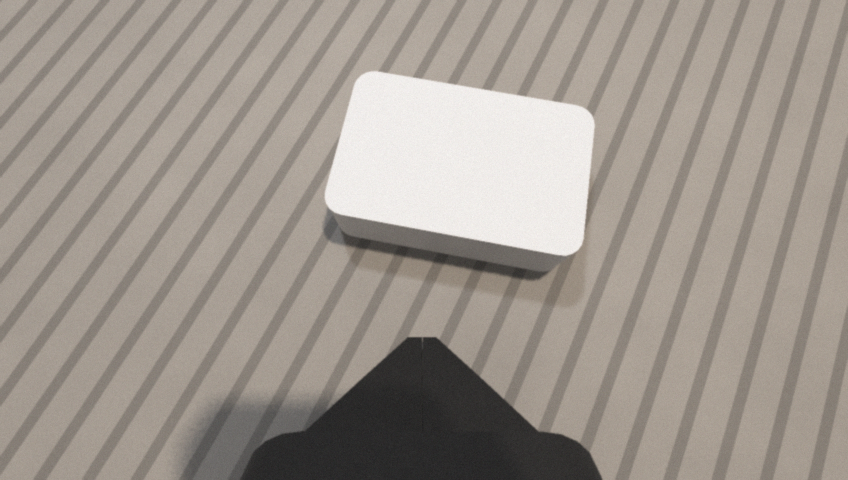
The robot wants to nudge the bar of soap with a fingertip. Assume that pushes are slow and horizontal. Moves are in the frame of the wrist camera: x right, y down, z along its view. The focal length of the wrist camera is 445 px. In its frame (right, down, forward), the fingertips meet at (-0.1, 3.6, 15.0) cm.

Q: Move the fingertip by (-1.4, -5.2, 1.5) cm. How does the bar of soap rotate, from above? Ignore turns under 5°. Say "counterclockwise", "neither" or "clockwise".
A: clockwise

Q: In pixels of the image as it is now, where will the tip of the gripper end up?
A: (383, 196)

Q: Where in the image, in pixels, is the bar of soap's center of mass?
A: (460, 173)

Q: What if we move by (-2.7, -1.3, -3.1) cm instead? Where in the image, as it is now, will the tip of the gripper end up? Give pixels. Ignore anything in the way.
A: (322, 323)

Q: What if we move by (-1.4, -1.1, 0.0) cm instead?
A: (381, 313)
